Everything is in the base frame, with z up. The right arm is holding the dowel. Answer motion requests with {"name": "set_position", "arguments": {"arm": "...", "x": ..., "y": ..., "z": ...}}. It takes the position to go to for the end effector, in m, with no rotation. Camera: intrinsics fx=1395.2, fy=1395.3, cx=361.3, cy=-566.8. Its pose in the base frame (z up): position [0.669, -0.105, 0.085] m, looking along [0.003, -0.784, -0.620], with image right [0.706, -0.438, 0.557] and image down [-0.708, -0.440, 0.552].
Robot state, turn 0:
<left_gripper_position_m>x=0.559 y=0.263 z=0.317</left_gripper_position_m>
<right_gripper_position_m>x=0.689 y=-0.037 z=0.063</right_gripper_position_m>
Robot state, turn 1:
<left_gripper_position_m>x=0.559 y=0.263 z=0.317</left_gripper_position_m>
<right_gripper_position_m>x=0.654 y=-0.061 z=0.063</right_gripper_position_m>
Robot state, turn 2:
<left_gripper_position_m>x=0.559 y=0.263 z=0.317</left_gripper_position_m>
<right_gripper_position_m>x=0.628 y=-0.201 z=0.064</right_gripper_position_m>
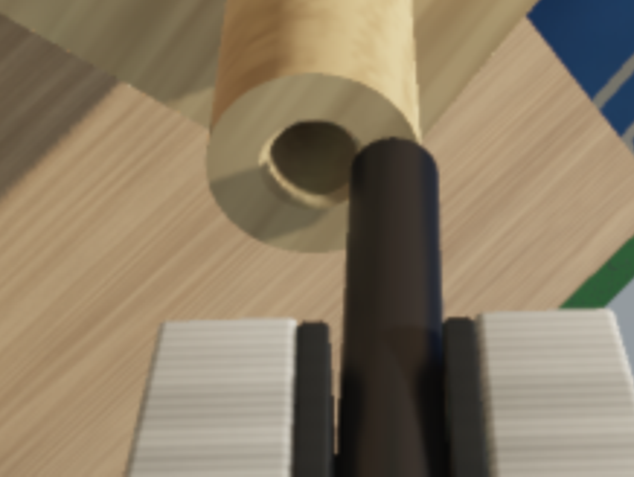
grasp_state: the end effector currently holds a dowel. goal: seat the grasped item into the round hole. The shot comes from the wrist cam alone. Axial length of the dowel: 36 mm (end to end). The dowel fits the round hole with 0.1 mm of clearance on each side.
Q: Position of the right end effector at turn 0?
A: x=0.689 y=-0.037 z=0.063

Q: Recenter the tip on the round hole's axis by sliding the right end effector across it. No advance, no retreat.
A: {"name": "set_position", "arguments": {"arm": "right", "x": 0.623, "y": -0.199, "z": 0.061}}
